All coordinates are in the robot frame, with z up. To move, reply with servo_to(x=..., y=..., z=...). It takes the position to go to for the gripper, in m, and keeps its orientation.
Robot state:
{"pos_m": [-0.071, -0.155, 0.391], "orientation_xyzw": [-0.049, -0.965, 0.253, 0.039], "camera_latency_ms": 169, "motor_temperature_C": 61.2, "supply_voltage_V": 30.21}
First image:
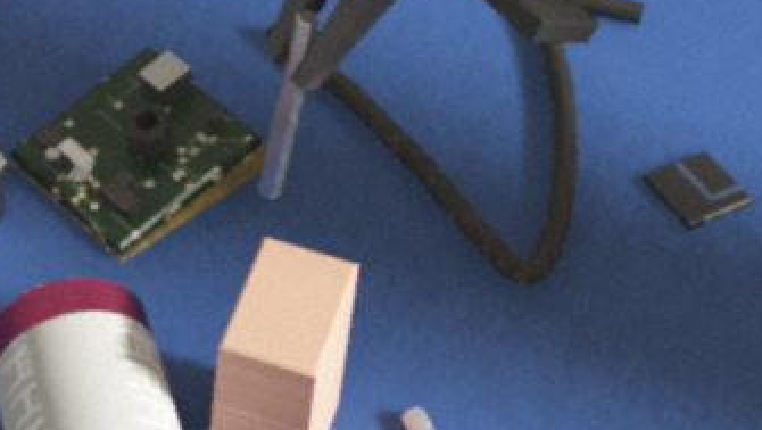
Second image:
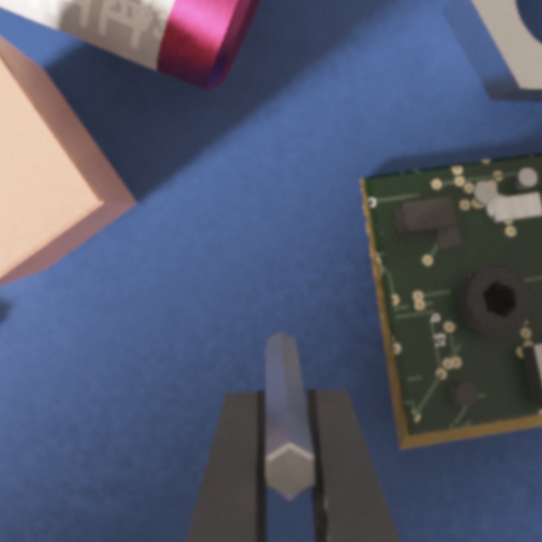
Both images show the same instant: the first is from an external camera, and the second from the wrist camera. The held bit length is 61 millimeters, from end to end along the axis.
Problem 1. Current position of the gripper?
[-0.071, -0.155, 0.391]
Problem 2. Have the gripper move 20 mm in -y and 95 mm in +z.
servo_to(x=-0.071, y=-0.175, z=0.486)
